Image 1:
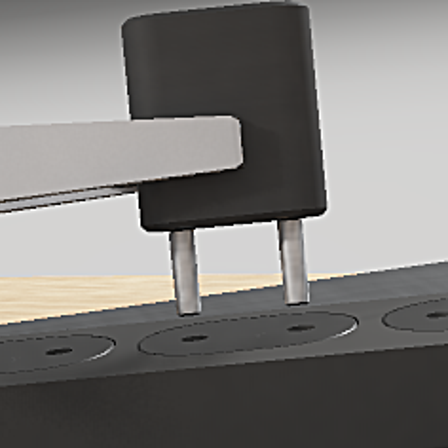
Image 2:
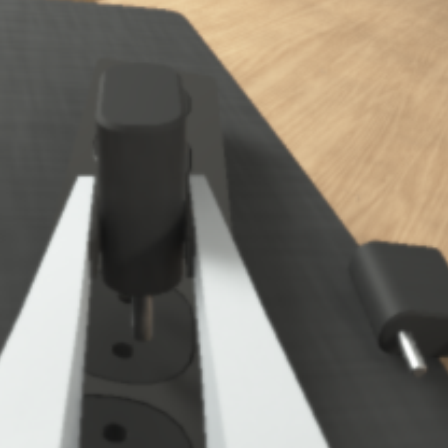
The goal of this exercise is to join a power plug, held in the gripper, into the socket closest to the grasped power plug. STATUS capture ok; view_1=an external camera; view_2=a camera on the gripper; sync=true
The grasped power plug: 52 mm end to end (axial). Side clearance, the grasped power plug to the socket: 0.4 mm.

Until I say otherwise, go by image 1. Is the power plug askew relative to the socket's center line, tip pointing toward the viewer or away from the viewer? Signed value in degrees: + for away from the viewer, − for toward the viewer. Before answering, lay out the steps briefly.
If it were straight, the power plug would be seen about 80° from end-on
It's seen about 90° from end-on
Its back end leans 90 - 80 = 10° away from the viewer, so its tip points toward the viewer
Final answer: -10

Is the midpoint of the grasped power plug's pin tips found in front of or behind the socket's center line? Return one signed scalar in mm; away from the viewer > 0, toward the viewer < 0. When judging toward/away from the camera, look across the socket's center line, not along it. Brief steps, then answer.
Image 1: tip at (243, 310), socket at (247, 333)
Image 2: tip at (142, 309), socket at (125, 322)
Let g be the gap along the axis, d the offset away from image 1's camera, and s the offset to the right in image 1
s ≈ -0.3 mm
In image 1 it looks 4.0 mm out along the axis: 0.98 g + 0.18 d = 4.0
In image 2 it looks 3.0 mm across the axis (right is positive): -0.99 d - 0.14 s = 3.0
Solving: g = 4.6 mm, d = -3.0 mm
Final answer: -3.0
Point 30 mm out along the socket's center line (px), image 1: (228, 164)
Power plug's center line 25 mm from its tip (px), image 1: (229, 167)
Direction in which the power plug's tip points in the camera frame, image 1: [0.10, 0.99, 0.07]
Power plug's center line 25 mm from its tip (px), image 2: (141, 212)
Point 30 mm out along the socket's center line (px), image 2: (148, 210)
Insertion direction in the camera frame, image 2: [-0.15, 0.86, 0.49]
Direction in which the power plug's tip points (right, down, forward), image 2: [0.02, 0.87, 0.49]
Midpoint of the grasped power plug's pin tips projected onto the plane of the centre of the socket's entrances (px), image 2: (138, 324)
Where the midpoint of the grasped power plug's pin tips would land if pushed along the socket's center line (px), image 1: (246, 336)
